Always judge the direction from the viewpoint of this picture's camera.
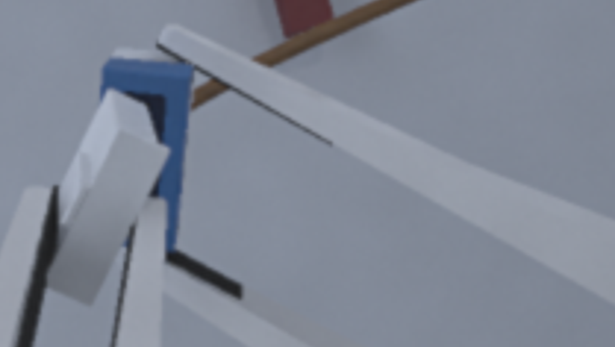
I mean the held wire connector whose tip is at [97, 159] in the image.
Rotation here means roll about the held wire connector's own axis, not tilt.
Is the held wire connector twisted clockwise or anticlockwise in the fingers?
Clockwise
